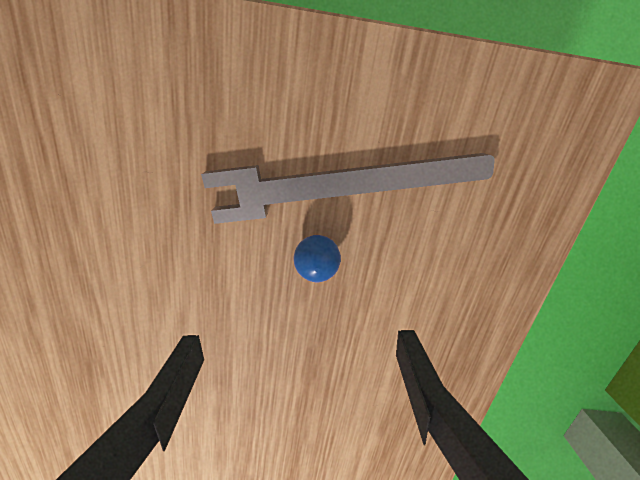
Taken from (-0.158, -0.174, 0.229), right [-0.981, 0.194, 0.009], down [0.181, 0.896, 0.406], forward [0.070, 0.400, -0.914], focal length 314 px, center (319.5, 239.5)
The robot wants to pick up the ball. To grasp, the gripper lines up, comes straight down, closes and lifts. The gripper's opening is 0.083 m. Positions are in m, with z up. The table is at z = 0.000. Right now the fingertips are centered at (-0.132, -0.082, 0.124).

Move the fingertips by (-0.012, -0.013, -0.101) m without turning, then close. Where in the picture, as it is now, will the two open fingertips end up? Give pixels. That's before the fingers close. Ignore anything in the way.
(259, 226) and (378, 223)

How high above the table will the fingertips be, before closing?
0.023 m

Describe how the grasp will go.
The fingers miss it, and close on air.
